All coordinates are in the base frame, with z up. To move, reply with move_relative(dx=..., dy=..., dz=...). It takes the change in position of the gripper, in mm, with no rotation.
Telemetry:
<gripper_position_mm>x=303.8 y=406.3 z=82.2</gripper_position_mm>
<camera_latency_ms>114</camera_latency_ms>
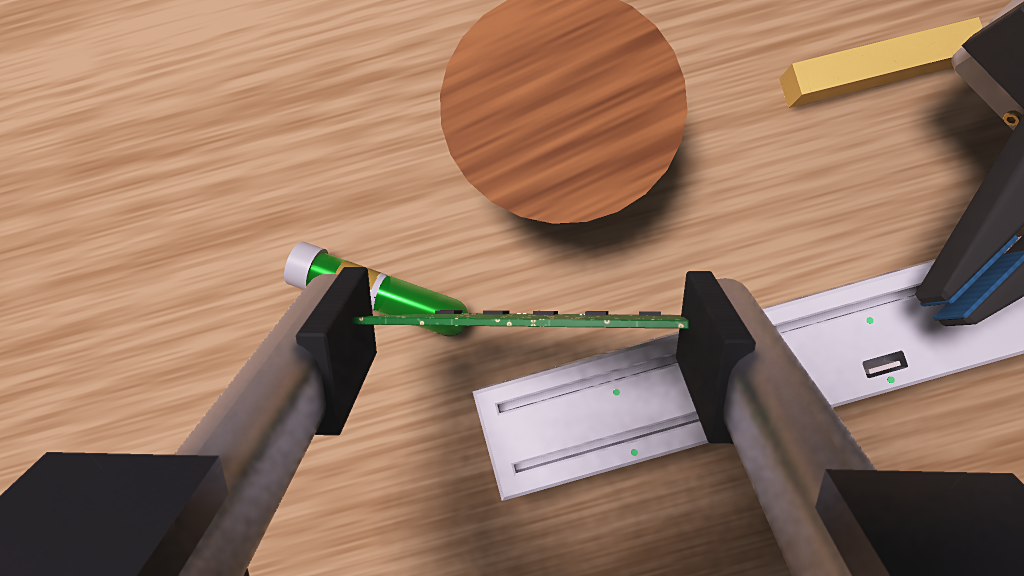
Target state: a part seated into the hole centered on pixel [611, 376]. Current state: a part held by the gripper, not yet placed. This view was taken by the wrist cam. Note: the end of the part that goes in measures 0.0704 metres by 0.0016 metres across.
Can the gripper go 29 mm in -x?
move_relative(dx=-29.0, dy=0.0, dz=0.0)
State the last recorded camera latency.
114 ms
